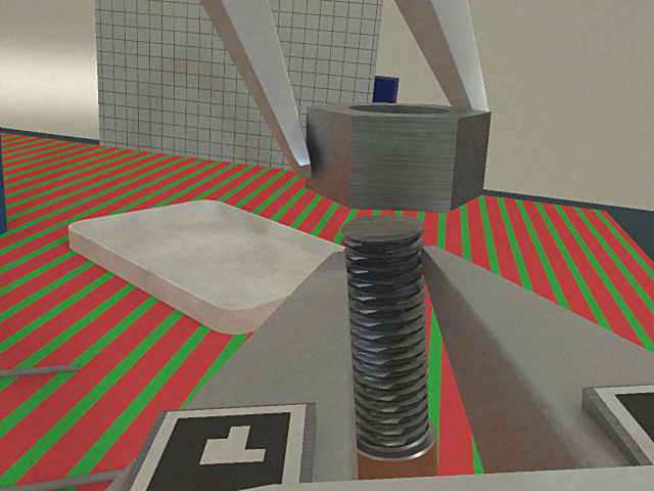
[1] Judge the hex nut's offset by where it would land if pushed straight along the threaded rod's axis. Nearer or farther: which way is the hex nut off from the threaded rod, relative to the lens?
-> Nearer
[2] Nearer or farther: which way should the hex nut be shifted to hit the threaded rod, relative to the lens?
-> Farther
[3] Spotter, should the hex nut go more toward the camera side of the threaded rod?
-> No
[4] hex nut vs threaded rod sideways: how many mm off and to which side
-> 3.4 mm, right
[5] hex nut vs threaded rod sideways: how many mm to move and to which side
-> 3.4 mm, left
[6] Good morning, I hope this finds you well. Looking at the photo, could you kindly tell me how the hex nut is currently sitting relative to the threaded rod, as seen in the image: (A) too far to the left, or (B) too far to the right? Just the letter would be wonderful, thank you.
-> B
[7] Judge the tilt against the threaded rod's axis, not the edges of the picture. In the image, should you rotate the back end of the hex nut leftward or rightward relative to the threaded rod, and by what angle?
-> Leftward, 6°
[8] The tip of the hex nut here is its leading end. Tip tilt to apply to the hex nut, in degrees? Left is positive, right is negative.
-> -6°
